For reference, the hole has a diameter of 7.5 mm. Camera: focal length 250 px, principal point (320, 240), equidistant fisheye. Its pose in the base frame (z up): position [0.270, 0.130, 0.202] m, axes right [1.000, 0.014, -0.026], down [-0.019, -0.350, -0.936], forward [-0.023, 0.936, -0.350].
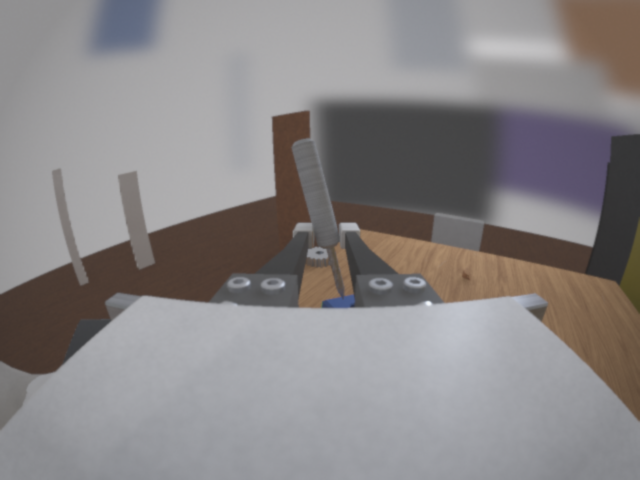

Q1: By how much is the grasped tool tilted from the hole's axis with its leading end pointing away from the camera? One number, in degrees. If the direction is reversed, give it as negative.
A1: 0
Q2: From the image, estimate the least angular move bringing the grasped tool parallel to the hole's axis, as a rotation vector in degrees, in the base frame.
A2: [4, 21, -2]
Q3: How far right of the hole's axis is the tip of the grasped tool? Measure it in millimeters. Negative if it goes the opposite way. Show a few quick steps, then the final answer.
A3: Leading end at (343, 299), hole at (356, 307)
Gap along the axis ≈ 4.1 mm
Pushed straight in, it lands at (342, 305)
Its miss has a component of 14.0 px left
Scale that way ≈ 1.69 px/mm
Offset = 14.0 / 1.69 = 8.3 mm
Final answer: -8.3
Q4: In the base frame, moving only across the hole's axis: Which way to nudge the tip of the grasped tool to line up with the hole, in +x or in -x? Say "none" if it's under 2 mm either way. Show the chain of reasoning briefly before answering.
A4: Move right ≈ 8.2 mm, along [0.97, -0.20, -0.13]
Move away from the camera ≈ 1.0 mm, along [0.19, 0.98, -0.09]
x: 8.2 × 0.97 + 1.0 × 0.19 = 8.1 mm
Final answer: +x
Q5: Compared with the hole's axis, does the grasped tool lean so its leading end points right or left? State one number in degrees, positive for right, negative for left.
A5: +22
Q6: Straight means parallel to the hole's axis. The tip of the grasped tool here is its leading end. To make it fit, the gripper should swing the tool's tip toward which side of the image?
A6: Left
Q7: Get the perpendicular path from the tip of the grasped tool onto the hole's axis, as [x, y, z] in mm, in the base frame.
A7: [8.2, -0.6, -1.1]
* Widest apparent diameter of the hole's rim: 13 px
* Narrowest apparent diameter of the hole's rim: 6 px
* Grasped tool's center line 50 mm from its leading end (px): (322, 215)
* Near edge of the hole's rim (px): (355, 310)
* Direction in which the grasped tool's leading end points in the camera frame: [0.25, 0.95, 0.21]
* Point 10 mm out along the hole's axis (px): (359, 292)
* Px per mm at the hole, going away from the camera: 0.9
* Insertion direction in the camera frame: [-0.12, 0.95, 0.29]
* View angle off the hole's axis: 59 degrees
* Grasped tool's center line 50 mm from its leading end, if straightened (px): (357, 214)
